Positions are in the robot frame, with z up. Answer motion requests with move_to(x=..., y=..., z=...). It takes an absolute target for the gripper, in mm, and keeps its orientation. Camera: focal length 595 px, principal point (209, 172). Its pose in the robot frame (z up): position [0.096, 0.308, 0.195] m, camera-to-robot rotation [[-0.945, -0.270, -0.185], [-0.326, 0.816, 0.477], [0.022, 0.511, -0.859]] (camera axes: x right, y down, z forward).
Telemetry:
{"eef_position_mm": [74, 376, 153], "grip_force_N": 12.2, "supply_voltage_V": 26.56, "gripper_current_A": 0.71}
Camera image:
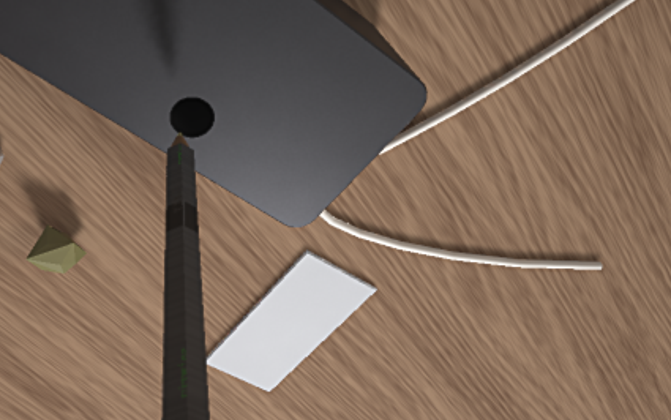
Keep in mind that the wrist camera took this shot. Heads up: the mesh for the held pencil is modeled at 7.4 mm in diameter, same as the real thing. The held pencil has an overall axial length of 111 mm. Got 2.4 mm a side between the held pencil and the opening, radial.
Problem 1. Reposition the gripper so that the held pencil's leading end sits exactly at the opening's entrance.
move_to(x=71, y=375, z=143)
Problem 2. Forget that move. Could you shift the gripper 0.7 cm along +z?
move_to(x=74, y=376, z=160)
